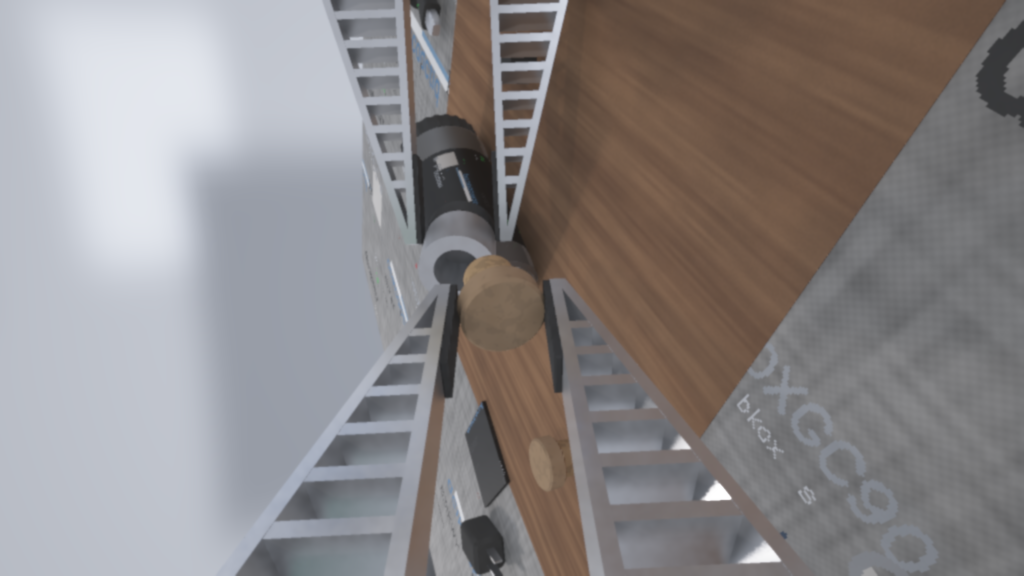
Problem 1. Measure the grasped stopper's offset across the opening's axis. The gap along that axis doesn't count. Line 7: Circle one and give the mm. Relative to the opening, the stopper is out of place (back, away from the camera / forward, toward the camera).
Forward, toward the camera, 17 mm

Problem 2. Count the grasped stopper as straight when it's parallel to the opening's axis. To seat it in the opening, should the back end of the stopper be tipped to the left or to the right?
left

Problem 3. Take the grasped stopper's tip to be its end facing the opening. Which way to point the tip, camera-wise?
Toward the camera.

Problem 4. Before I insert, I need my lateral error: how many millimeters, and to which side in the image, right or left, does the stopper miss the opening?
12 mm, right
